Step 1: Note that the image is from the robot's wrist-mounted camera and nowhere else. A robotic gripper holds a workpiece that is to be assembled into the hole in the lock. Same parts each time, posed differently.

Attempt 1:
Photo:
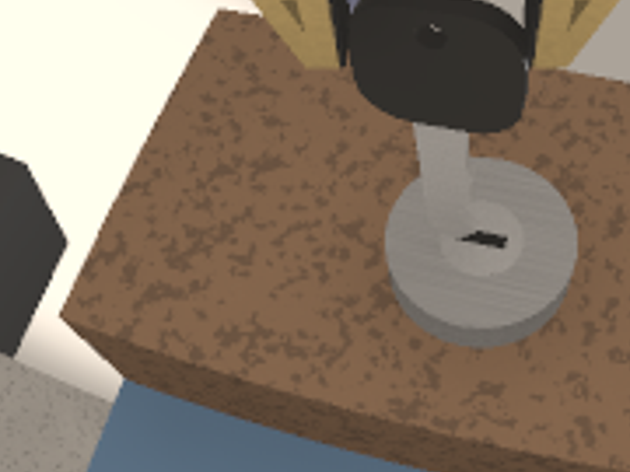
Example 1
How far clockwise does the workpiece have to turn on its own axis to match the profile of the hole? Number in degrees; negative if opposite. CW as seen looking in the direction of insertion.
0
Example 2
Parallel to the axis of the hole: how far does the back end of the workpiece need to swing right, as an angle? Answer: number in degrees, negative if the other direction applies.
3
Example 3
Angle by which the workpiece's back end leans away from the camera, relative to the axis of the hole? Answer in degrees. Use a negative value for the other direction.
0
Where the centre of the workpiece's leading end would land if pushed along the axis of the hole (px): [454, 231]
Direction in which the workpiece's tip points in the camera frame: [0.06, 0.60, 0.79]

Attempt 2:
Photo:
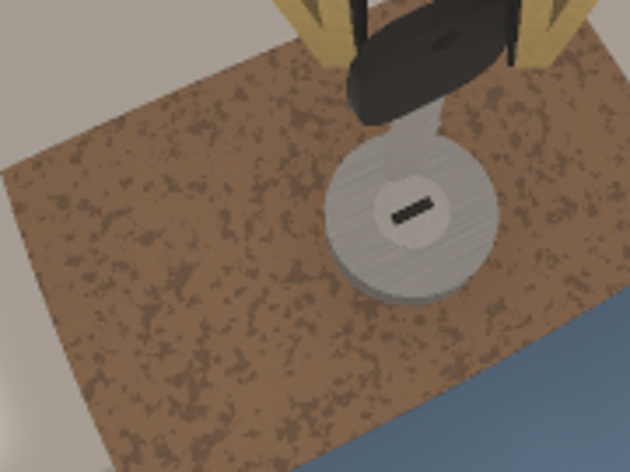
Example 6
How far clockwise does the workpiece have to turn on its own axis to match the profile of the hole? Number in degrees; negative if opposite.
2
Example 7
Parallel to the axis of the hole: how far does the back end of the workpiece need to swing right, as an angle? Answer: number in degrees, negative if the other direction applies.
0
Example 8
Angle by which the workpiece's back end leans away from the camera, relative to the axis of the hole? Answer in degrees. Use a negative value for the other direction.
0
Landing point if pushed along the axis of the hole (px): [401, 191]
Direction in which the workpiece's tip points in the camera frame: [-0.12, 0.41, 0.91]

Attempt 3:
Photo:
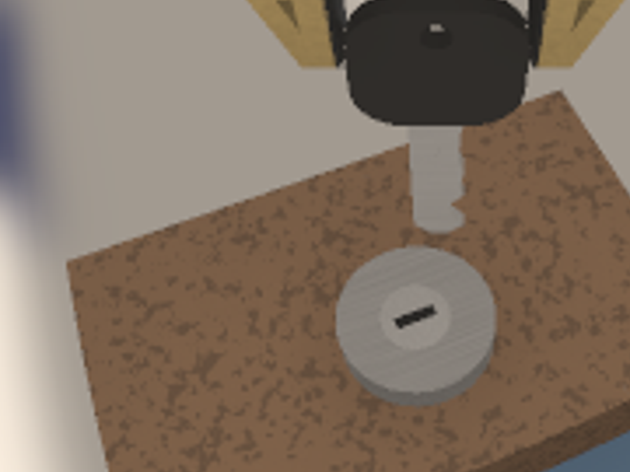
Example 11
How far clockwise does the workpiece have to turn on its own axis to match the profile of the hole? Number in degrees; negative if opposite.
-23
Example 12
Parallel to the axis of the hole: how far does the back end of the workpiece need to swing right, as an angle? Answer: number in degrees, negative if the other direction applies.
-1
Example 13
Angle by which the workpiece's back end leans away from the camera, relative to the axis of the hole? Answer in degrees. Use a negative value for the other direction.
-2
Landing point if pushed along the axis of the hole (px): [442, 305]
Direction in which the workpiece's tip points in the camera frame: [0.00, 0.59, 0.81]

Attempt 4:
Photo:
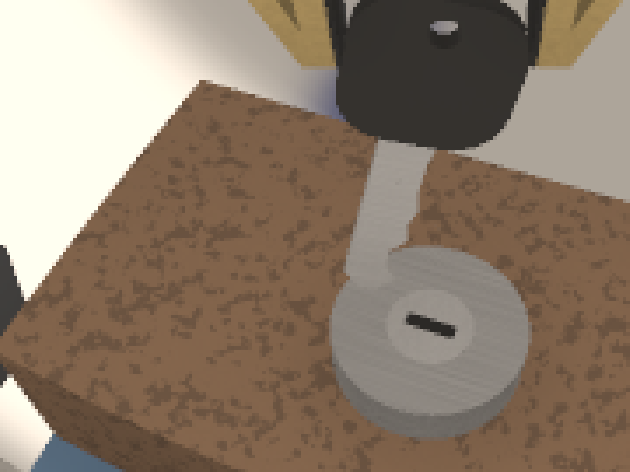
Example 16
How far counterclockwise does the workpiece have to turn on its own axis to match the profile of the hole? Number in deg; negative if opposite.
-19
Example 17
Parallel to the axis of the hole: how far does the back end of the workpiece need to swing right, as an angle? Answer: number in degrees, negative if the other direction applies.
-11
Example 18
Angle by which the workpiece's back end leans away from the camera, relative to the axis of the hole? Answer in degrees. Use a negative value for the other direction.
3
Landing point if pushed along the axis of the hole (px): [367, 301]
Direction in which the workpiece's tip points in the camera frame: [-0.25, 0.75, 0.62]

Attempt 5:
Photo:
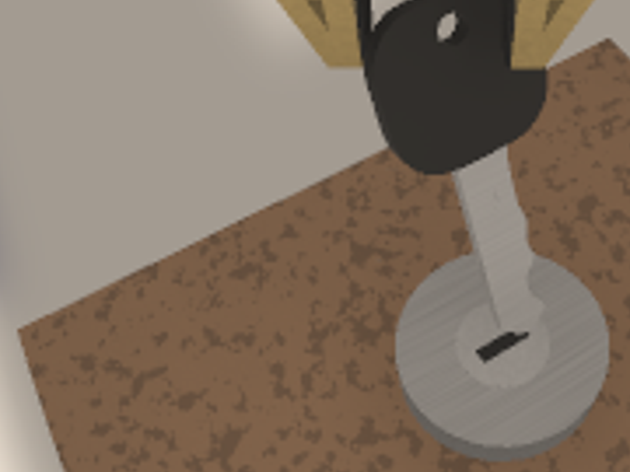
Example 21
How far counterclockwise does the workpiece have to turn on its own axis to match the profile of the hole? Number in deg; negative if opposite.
0
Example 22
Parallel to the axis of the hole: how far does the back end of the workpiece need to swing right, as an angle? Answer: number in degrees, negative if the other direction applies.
16
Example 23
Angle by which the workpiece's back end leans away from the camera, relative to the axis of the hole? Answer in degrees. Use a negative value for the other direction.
21
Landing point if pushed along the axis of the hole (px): [523, 328]
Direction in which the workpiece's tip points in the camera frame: [0.23, 0.86, 0.46]
